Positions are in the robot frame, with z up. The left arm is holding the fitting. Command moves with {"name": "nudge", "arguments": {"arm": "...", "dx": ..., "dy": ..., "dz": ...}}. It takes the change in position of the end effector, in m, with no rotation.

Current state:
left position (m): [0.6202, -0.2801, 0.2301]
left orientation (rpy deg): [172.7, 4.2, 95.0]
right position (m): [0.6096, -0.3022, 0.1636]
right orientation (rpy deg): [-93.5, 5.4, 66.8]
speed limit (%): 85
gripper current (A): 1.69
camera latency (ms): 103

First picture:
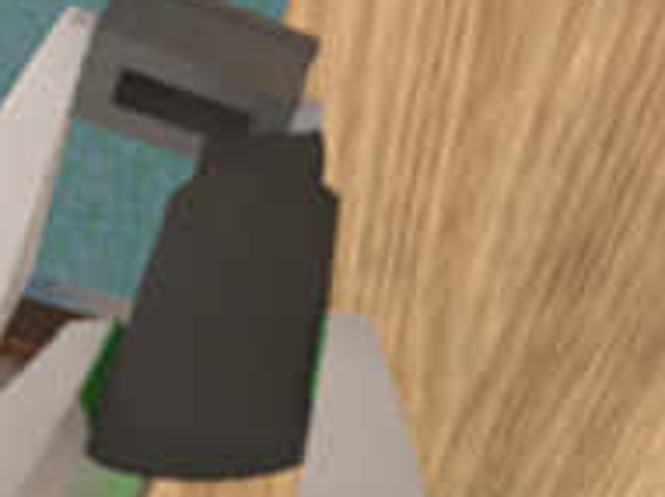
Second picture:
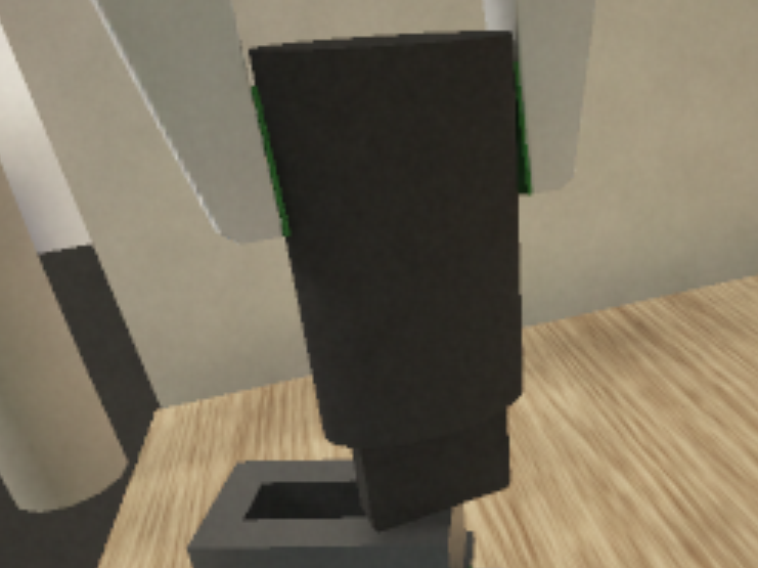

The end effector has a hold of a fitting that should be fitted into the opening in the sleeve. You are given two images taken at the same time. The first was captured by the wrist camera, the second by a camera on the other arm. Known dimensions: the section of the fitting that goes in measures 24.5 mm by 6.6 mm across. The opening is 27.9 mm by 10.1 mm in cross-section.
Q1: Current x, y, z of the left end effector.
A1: [0.6202, -0.2801, 0.2301]
